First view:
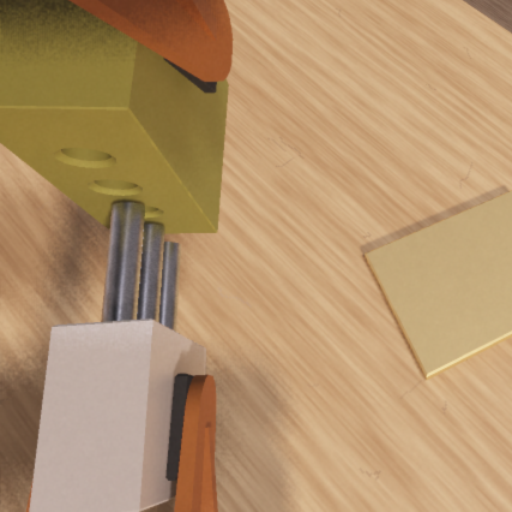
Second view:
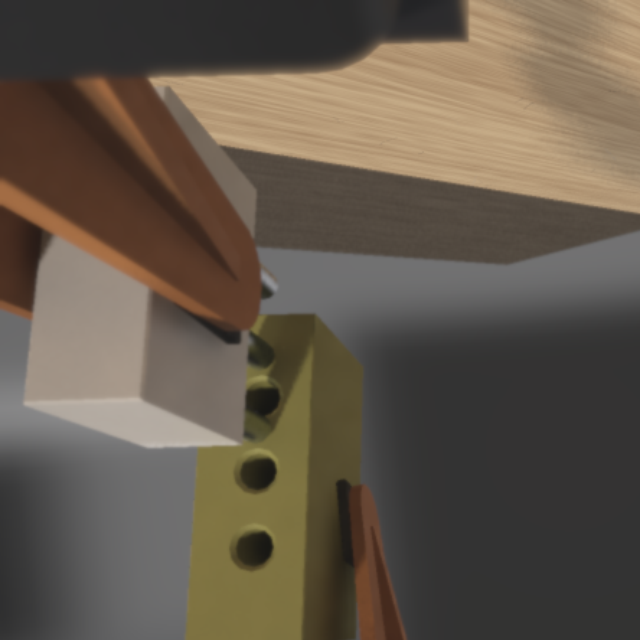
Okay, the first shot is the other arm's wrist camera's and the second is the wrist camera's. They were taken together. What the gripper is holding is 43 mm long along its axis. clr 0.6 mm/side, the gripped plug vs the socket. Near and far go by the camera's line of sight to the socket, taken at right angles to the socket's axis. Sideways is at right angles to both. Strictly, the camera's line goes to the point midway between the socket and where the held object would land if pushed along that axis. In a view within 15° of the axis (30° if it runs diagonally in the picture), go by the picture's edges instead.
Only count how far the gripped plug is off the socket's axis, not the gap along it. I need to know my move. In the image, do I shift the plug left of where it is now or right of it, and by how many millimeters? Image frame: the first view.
Left of it, 5.7 mm
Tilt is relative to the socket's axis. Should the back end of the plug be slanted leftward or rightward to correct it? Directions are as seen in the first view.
It should be slanted leftward.
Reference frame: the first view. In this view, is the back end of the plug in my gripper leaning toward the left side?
No
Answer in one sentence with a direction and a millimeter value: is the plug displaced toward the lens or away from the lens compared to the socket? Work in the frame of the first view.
It is displaced 17.8 mm away from the lens.
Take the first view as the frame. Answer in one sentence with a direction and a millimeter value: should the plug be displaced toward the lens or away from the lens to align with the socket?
It should be displaced 17.8 mm toward the lens.
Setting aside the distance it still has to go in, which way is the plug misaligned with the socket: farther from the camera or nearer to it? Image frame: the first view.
Farther
